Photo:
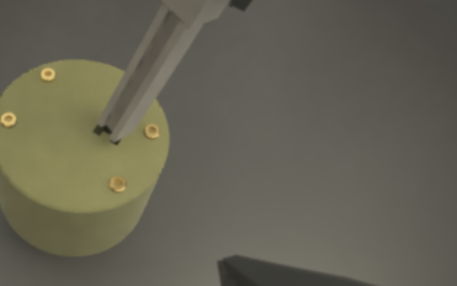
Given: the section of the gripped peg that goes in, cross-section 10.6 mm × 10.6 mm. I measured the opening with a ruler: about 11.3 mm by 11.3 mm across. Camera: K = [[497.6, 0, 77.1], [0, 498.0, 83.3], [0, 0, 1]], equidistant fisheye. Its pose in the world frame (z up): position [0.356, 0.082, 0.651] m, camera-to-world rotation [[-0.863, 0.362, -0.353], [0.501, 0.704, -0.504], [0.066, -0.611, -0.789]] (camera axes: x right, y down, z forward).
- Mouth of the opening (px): [111, 128]
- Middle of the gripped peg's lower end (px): [115, 127]
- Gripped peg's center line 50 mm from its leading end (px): [170, 36]
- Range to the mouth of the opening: 19.7 cm
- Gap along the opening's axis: 4 mm
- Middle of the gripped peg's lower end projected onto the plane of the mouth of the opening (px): [113, 132]
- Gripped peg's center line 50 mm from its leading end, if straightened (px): [135, 38]

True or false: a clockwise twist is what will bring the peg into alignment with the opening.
False

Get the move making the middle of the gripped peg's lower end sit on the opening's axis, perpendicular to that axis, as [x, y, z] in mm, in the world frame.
[-0.3, -2.0, 0.0]

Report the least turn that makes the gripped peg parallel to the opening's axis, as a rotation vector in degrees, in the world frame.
[3, 14, 0]

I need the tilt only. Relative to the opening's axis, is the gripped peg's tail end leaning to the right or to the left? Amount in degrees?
Right, 12.3 degrees

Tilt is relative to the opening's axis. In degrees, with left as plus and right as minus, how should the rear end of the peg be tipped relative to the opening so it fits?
+12.3°

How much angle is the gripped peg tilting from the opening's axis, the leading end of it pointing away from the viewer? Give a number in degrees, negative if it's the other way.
-7.0

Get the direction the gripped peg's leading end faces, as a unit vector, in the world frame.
[0.24, -0.06, -0.97]

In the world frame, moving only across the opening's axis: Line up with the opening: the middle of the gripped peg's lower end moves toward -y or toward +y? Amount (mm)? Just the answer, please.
-y, 2 mm

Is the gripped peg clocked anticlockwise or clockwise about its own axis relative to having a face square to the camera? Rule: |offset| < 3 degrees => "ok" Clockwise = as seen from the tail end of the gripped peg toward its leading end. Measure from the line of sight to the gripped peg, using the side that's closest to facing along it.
Clockwise
